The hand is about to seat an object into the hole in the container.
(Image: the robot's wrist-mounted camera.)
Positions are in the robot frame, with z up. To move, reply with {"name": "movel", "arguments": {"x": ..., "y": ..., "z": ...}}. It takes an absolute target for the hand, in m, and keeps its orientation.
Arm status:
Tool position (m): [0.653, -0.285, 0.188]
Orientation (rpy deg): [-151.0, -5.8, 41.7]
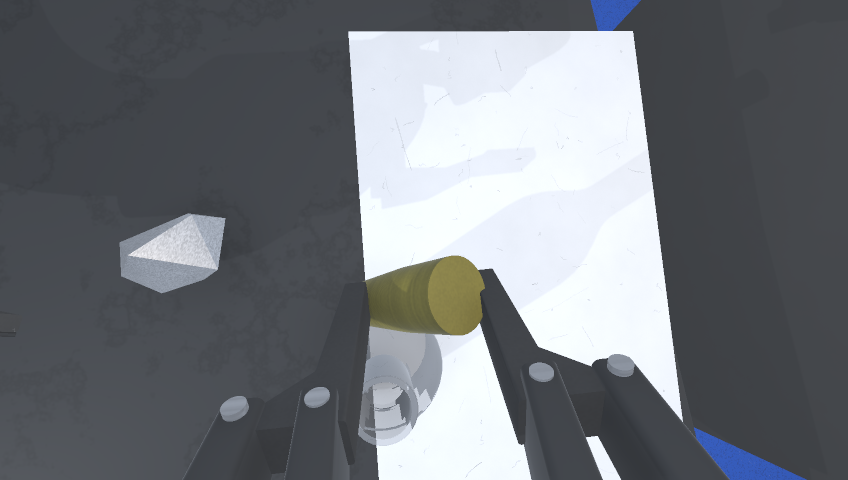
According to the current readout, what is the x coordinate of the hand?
0.653 m

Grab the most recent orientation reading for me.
[-151.0, -5.8, 41.7]
